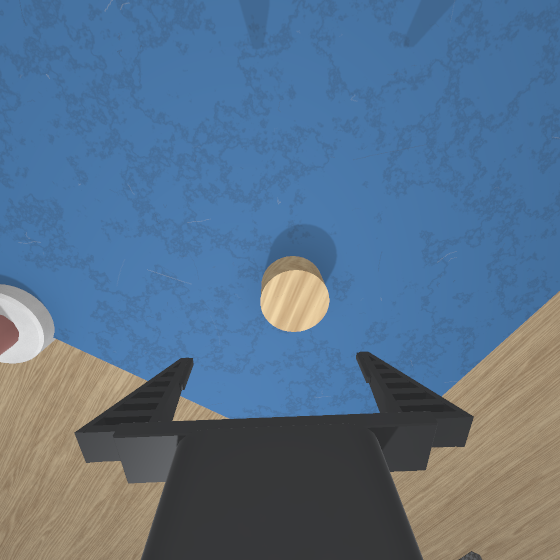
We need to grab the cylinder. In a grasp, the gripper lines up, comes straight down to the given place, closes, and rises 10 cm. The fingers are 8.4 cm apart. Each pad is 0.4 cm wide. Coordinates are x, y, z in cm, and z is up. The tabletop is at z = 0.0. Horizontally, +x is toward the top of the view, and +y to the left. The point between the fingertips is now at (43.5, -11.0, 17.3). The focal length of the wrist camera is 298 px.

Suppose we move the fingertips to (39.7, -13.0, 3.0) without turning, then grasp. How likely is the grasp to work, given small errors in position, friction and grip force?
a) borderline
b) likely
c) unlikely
b

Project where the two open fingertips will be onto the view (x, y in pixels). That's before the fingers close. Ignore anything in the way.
(251, 300) and (334, 298)

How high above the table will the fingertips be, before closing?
3.0 cm

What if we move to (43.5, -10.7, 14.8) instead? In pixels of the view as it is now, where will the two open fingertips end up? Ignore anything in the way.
(199, 334) and (341, 329)

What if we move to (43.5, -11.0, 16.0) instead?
(199, 345) and (349, 340)
